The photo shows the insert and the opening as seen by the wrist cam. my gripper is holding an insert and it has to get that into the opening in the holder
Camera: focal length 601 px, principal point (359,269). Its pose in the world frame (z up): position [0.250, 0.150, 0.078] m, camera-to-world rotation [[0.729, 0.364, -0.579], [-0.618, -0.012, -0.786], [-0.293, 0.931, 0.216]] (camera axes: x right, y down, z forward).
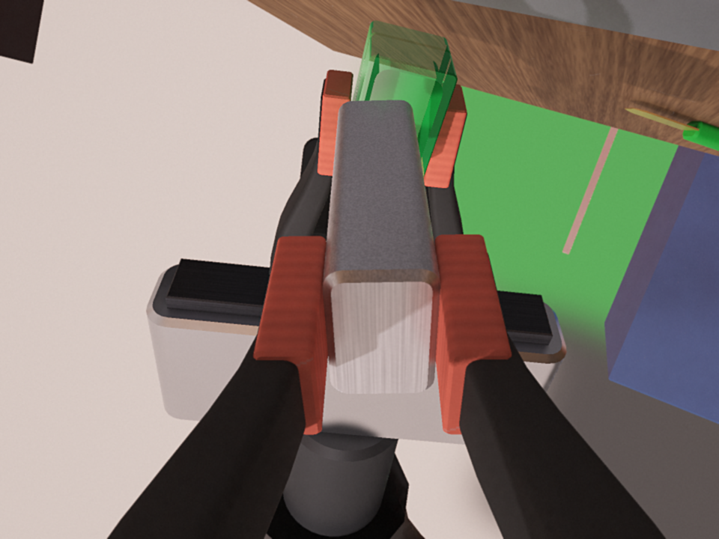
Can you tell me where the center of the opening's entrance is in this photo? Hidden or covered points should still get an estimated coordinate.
(398,122)
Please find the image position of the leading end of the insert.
(376,150)
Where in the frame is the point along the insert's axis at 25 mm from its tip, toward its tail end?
(377,209)
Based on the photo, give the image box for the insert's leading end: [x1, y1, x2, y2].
[343, 102, 407, 193]
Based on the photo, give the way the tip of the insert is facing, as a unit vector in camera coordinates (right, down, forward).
[0.01, -0.60, 0.80]
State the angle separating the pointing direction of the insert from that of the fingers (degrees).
2
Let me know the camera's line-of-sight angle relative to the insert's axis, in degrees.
26
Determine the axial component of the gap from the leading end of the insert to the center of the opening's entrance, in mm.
16
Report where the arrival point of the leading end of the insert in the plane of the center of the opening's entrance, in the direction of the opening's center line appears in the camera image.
(376,118)
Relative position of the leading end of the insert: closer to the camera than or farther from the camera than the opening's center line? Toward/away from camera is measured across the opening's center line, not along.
closer
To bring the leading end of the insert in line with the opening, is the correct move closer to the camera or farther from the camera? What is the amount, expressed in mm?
1 mm farther
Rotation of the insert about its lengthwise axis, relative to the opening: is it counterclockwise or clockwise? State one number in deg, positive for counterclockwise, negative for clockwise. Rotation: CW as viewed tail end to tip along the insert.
15
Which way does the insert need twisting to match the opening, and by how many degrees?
Clockwise, 15°
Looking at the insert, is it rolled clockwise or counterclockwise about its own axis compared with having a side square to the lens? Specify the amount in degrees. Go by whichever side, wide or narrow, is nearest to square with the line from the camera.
1 deg clockwise
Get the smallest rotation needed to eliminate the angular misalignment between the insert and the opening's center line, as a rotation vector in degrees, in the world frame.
[1, -2, 0]
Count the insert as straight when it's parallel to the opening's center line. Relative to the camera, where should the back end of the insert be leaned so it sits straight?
Away from the camera
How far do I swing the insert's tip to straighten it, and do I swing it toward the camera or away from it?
2°, toward the camera
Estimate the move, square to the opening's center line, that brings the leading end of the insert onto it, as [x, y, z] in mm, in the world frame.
[4.0, -3.8, -0.6]
